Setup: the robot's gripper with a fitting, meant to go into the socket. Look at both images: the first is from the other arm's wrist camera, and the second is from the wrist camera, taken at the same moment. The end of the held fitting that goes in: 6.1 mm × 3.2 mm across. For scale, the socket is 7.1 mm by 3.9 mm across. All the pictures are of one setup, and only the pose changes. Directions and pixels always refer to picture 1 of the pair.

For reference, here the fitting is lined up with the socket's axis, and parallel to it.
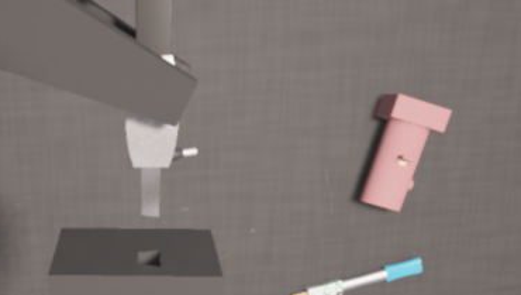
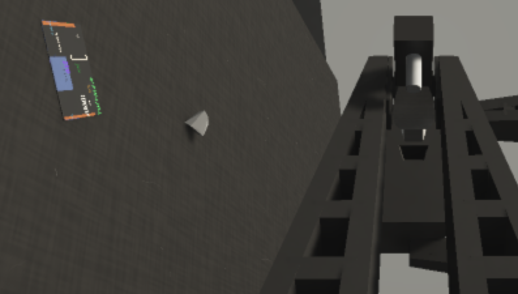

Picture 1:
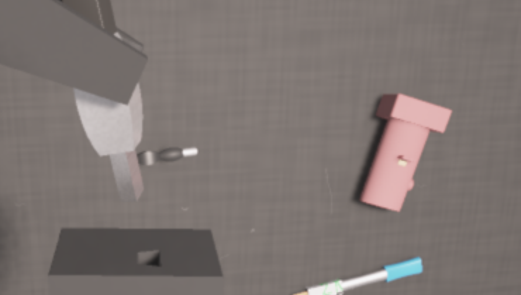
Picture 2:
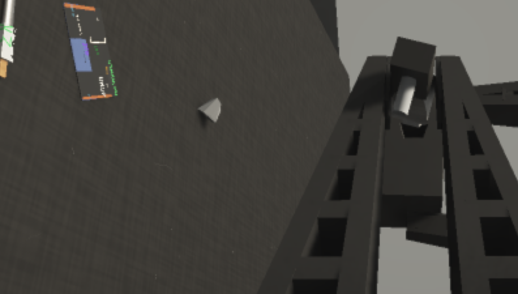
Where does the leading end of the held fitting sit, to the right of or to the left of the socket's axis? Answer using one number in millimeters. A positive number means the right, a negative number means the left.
-3

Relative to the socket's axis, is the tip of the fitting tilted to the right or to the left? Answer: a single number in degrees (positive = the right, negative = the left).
12.8

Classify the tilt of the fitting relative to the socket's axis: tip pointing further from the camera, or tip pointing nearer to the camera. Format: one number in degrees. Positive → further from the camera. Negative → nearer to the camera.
0.9
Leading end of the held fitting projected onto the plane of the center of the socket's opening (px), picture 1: [131, 257]
